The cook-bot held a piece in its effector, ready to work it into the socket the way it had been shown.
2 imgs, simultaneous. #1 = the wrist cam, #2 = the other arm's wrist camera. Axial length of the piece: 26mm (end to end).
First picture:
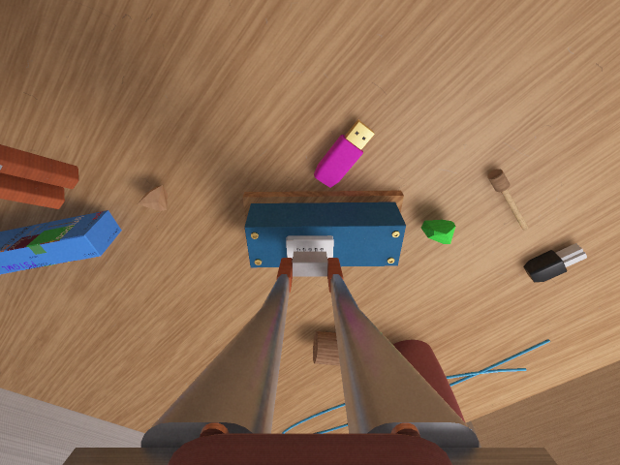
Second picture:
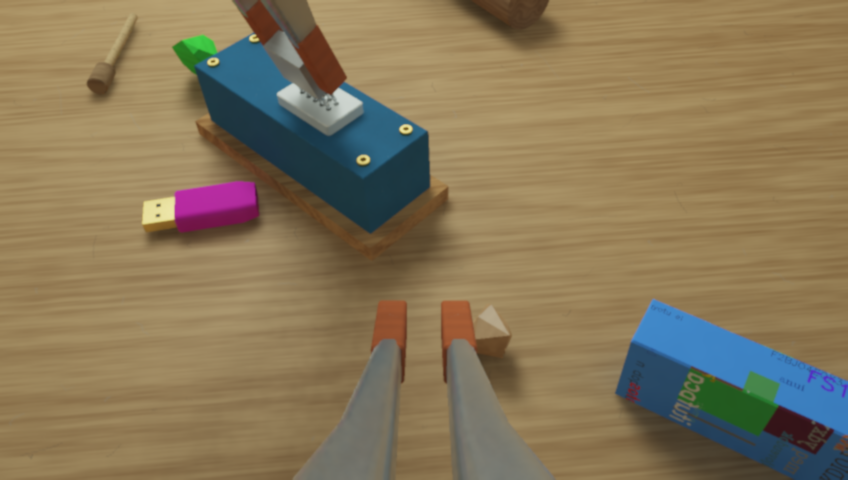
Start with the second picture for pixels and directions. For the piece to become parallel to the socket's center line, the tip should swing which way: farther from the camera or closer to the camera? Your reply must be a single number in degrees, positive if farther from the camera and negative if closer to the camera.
-12
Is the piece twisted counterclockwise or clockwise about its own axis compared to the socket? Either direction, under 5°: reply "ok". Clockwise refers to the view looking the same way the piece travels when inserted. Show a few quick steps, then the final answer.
Across its tip, its midline runs from (314, 100) to (323, 90)
Matched to the socket, that would run from (314, 100) to (323, 90)
So it's rolled about 0°
Final answer: ok
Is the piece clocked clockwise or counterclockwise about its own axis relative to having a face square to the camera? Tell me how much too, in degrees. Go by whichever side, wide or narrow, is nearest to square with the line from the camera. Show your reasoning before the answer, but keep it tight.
Across its tip, its midline runs from (314, 100) to (323, 90)
Square to the camera, that would run from (312, 99) to (324, 91)
So it's rolled about 19° counterclockwise
Final answer: counterclockwise, 19°
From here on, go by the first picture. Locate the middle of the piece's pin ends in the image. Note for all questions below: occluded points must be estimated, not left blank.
(309, 252)
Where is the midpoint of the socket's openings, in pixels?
(310, 251)
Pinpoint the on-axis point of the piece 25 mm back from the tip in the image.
(309, 269)
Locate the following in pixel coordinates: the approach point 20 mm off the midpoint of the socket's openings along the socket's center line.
(310, 274)
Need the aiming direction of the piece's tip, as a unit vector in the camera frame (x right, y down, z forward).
[0.00, -0.27, 0.96]
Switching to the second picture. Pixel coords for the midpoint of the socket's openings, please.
(319, 97)
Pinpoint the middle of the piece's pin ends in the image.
(318, 95)
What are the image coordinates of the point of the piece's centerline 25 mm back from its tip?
(290, 50)
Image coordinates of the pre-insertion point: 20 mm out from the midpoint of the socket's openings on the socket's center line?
(310, 50)
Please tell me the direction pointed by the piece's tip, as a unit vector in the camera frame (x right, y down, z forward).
[0.25, 0.42, 0.87]
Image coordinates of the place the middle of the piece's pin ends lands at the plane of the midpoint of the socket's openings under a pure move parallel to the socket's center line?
(319, 97)
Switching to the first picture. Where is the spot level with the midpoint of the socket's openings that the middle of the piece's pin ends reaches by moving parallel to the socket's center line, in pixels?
(309, 251)
